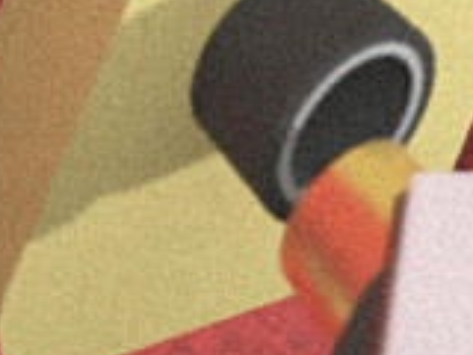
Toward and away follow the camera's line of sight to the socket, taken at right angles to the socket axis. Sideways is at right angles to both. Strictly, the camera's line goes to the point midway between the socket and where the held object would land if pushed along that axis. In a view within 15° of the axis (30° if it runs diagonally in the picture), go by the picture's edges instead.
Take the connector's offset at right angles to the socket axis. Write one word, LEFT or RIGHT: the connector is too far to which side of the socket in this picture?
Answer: LEFT
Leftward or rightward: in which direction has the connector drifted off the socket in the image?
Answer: Leftward
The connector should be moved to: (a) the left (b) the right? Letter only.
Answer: b
